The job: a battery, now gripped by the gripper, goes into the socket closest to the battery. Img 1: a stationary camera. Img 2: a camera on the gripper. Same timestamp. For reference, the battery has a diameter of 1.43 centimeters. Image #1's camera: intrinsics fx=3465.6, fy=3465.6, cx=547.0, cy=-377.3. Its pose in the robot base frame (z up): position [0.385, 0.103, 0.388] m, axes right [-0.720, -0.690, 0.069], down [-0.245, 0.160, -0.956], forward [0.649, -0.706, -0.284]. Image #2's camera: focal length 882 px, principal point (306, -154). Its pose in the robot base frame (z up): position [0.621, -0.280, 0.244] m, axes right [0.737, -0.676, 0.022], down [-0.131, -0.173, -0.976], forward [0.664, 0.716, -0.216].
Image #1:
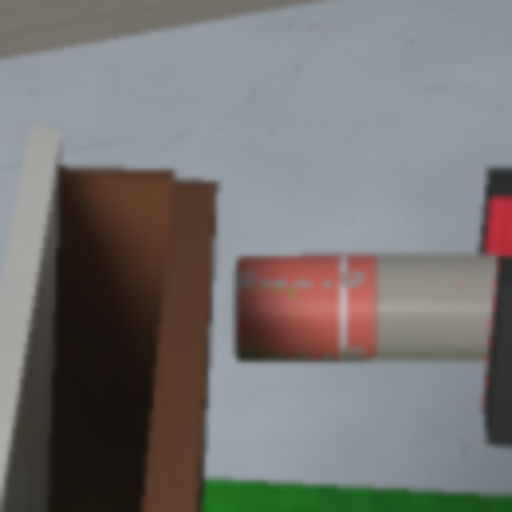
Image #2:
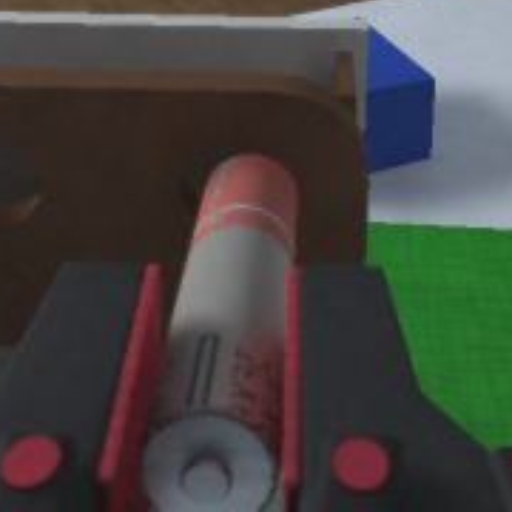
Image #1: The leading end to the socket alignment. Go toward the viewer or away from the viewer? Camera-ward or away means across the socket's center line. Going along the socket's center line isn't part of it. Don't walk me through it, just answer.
toward
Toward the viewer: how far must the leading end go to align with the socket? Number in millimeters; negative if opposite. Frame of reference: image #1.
+2.9
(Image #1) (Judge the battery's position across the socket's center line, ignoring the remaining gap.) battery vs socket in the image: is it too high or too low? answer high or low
high
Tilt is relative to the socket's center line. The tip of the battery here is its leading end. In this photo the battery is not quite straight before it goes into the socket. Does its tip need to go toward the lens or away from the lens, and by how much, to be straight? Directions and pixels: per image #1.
Toward the lens, 3°
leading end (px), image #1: (236, 308)
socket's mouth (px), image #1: (210, 331)
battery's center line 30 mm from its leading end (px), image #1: (457, 306)
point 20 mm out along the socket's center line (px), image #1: (358, 336)
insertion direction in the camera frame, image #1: [-1.00, -0.05, -0.08]
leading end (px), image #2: (251, 196)
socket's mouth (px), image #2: (227, 190)
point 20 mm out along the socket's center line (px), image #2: (214, 277)
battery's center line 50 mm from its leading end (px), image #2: (207, 473)
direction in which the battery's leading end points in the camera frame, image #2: [0.03, -0.16, 0.99]
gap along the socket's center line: 3.4 mm
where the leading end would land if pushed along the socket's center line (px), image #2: (252, 183)
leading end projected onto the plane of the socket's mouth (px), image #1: (211, 308)
